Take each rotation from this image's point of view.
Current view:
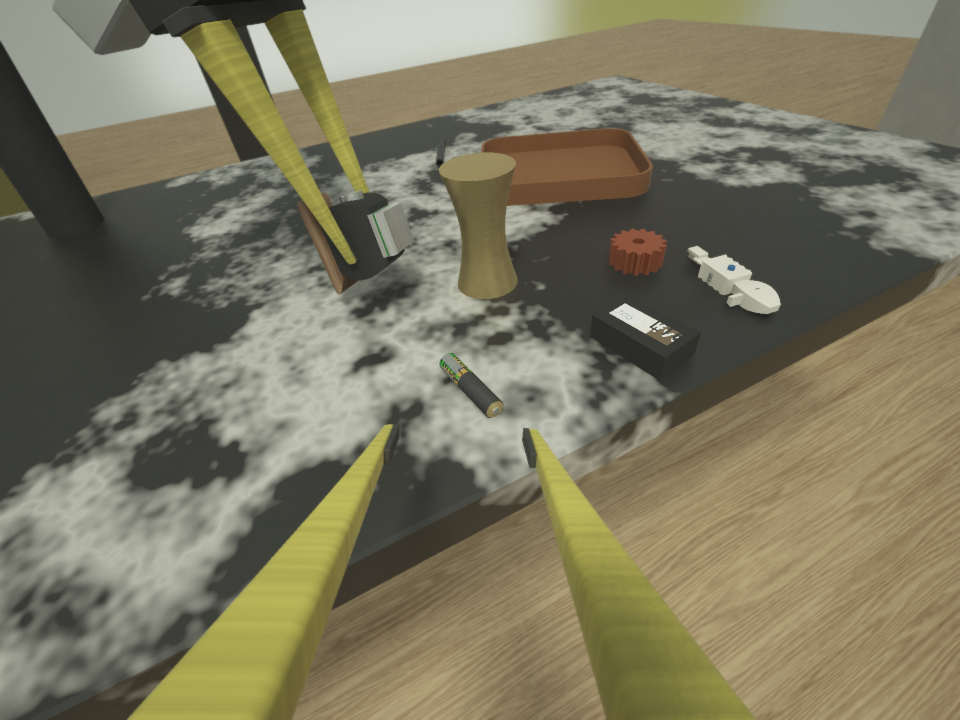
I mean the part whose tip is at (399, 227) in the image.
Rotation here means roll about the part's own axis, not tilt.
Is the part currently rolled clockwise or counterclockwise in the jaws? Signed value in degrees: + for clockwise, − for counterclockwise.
9
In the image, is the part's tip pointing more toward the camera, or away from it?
toward
